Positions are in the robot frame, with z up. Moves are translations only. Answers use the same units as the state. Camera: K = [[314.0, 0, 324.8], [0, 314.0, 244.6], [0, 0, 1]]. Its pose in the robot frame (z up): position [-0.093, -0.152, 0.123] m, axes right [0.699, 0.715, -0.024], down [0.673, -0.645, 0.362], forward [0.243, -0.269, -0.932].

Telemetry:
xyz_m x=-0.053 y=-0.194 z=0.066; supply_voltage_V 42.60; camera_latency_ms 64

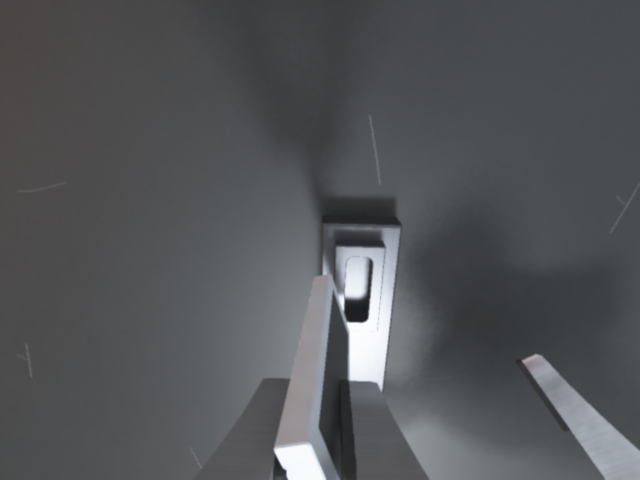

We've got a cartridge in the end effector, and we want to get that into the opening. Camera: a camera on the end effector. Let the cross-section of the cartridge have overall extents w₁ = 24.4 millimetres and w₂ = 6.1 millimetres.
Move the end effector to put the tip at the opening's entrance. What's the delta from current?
x=0.007 y=0.006 z=-0.012
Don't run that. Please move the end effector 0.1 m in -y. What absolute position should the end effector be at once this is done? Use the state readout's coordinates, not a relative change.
x=-0.053 y=-0.294 z=0.066
